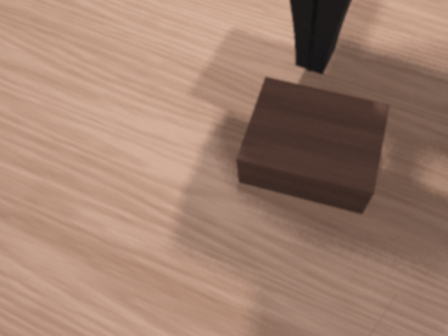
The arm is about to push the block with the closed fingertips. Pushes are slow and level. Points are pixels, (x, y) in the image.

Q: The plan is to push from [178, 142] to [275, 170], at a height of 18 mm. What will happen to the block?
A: It slides, and turns counterclockwise by about 20° (seen from above).
